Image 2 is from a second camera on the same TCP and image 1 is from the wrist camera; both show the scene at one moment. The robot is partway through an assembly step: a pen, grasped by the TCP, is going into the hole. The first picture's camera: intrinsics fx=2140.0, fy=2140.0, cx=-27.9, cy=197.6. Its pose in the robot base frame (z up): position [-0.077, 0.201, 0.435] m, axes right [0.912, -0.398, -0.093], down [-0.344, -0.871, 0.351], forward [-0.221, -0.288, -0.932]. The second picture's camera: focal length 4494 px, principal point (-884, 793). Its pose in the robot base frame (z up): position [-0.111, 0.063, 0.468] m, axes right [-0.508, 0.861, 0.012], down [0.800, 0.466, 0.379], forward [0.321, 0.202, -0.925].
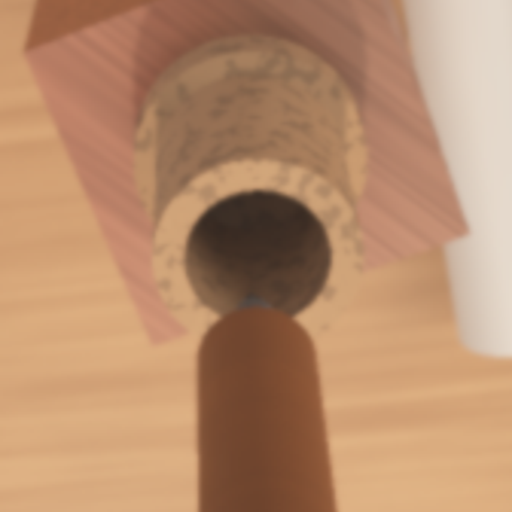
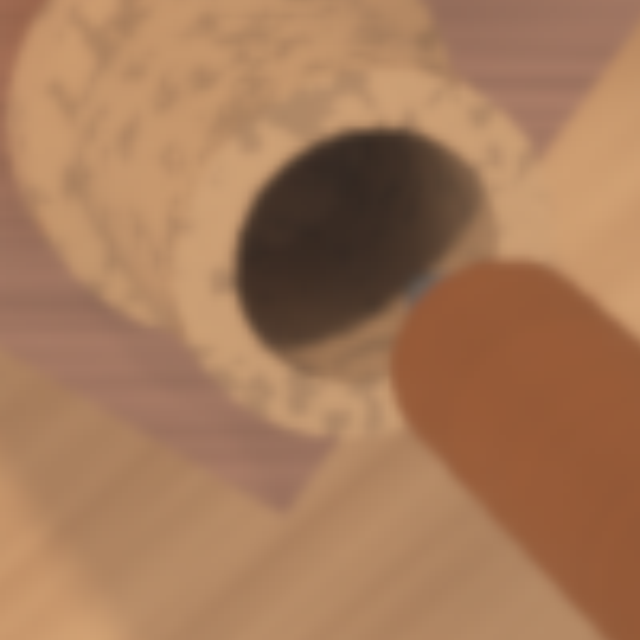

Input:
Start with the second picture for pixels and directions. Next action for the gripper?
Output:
It's lined up and straight, so guide it straight in.
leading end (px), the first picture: (252, 298)
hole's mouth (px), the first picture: (257, 258)
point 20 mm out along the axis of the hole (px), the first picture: (266, 365)
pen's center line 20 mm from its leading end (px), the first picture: (260, 416)
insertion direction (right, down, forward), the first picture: [0.09, -0.35, 0.93]
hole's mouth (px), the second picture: (365, 256)
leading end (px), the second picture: (417, 284)
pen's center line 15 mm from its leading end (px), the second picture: (523, 387)
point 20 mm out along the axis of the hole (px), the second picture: (500, 391)
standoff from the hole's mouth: 7.0 mm
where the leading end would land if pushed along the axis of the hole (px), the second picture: (372, 240)
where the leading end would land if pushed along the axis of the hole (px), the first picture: (249, 263)
